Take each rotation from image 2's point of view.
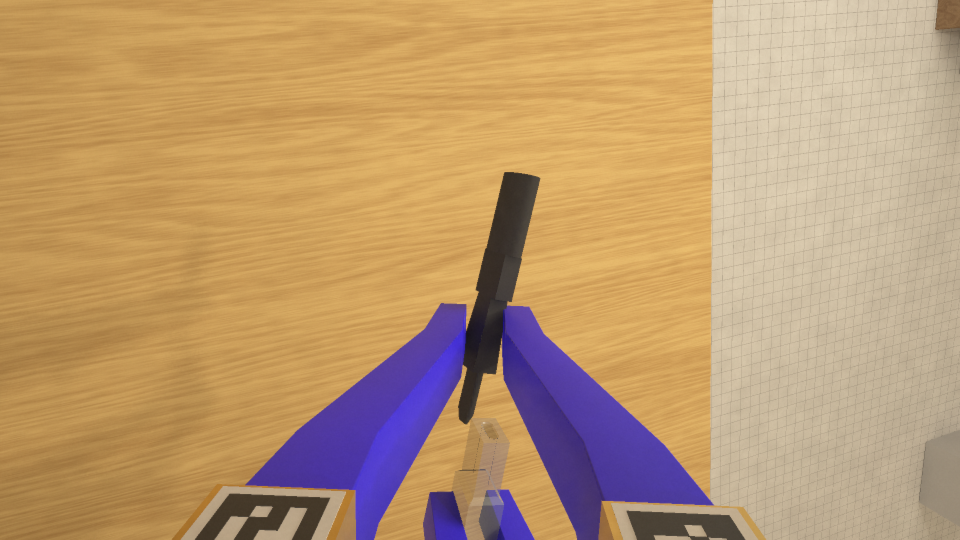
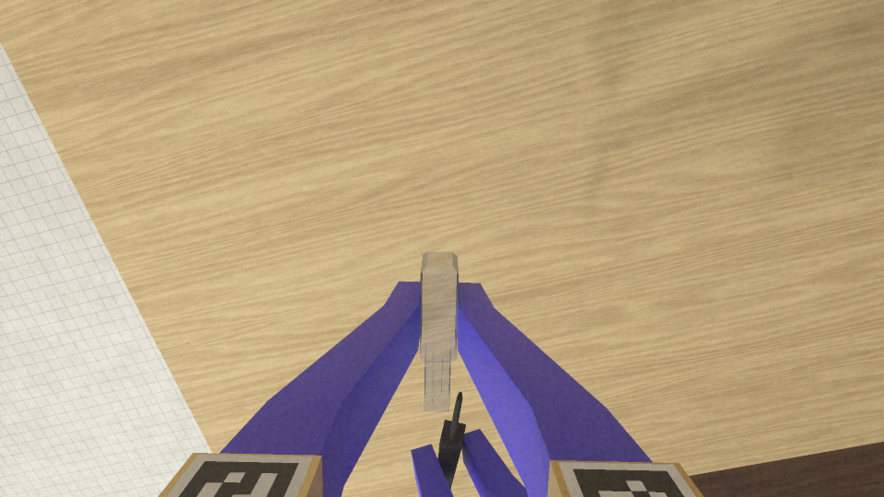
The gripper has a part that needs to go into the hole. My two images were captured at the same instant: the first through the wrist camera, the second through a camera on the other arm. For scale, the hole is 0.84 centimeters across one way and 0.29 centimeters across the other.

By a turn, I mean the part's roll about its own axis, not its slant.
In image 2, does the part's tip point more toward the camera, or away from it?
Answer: toward
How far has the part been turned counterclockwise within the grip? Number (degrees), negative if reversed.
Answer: -28
